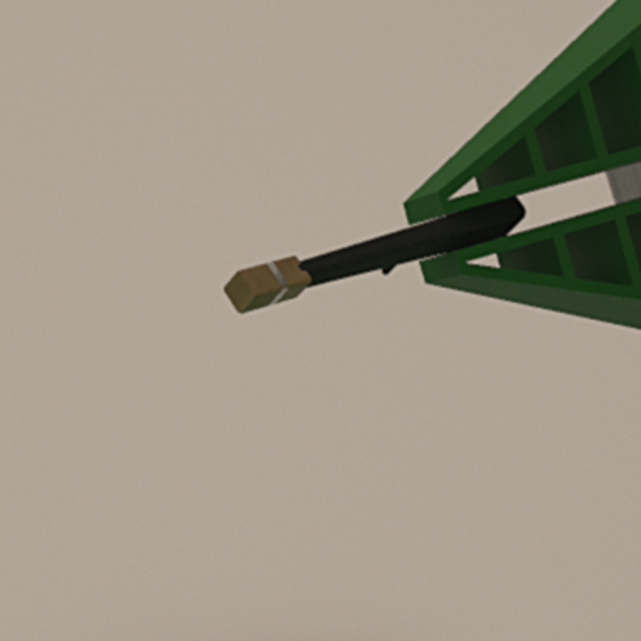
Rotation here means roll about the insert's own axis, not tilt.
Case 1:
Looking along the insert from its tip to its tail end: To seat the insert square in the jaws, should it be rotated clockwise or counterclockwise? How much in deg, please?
Clockwise, 25 deg
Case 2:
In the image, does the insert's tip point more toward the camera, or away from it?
Toward
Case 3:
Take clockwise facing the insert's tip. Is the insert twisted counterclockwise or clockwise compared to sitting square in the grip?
Counterclockwise
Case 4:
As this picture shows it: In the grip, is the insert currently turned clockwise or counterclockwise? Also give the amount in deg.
Counterclockwise, 25 deg
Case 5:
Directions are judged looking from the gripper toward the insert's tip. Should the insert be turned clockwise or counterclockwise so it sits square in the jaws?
Counterclockwise
